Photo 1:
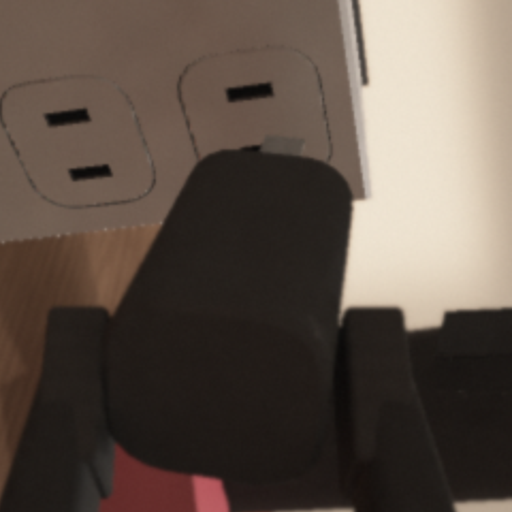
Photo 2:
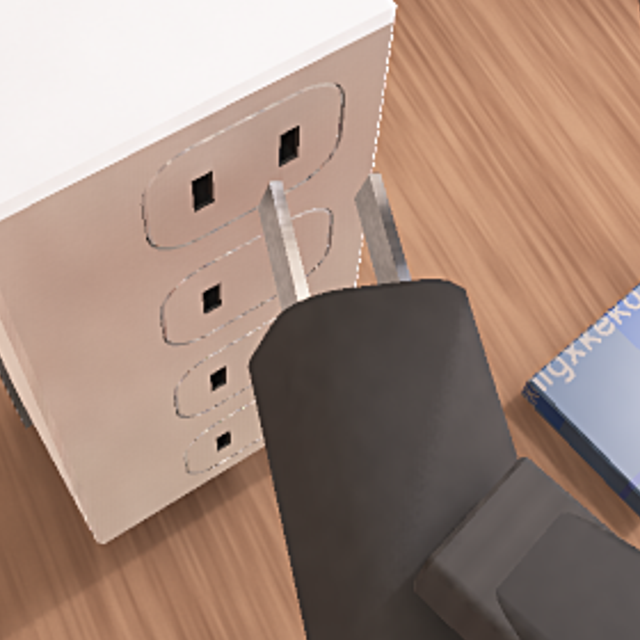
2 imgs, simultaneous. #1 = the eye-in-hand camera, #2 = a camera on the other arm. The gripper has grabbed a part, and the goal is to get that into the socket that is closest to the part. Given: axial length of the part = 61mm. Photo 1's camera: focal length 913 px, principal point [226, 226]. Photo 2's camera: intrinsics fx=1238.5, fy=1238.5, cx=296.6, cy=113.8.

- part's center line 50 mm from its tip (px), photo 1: [229, 344]
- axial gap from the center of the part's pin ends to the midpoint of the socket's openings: 0.0087 m
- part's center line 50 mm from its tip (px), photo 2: [430, 615]
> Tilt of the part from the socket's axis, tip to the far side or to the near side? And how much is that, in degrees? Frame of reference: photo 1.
far side, 18.5 degrees
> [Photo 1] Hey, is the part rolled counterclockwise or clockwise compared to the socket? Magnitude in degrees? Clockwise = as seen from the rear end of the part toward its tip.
clockwise, 12.2 degrees
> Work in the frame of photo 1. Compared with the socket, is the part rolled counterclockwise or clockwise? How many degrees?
clockwise, 12.2 degrees
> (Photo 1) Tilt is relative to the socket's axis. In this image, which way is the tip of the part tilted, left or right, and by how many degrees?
Right, 7.4 degrees
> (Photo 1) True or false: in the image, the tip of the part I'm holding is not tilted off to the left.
True
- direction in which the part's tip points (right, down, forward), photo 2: [-0.22, -0.85, 0.47]
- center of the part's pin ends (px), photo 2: [318, 187]
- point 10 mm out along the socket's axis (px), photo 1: [254, 161]
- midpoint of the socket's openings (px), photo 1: [256, 122]
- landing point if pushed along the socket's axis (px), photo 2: [280, 135]
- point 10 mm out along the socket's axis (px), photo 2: [288, 228]
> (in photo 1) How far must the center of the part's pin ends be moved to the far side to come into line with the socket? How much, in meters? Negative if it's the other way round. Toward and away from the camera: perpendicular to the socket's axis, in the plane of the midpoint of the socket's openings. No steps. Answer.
-0.0041
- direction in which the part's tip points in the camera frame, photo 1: [0.18, -0.44, 0.88]
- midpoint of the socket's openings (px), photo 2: [246, 168]
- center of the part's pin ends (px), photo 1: [282, 176]
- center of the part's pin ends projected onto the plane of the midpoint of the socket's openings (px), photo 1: [283, 142]
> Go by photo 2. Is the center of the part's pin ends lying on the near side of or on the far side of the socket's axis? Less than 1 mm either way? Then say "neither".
near side
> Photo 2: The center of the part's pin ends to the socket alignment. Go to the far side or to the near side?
far side
